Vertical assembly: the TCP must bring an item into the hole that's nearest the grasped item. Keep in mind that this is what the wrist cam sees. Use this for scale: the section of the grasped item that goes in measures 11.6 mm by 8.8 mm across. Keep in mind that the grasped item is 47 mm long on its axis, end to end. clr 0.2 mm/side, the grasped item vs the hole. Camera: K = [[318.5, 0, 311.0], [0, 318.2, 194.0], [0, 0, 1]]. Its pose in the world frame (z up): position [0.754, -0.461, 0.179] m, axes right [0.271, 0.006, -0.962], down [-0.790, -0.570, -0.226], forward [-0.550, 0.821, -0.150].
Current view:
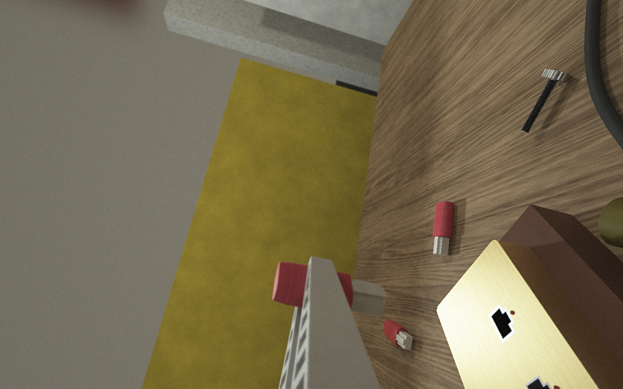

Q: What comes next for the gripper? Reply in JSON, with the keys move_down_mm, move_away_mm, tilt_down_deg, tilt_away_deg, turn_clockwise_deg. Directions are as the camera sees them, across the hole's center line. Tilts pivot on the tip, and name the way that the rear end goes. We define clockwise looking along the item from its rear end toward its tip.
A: {"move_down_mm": 0.1, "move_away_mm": -0.1, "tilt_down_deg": 0, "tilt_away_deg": 0, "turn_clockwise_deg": 0}
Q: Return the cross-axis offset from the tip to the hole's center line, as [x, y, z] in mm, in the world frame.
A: [0.0, -0.2, 0.0]
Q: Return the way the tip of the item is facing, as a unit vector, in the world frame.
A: [0.00, 0.00, -1.00]
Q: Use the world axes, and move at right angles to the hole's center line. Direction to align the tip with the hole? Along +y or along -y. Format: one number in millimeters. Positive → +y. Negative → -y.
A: -0.2
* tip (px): [380, 300]
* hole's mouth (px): [501, 323]
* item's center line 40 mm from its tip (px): [291, 283]
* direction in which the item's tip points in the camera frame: [0.96, 0.23, 0.15]
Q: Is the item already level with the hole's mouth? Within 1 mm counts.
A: no
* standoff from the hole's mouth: 60.4 mm
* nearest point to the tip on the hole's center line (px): [380, 300]
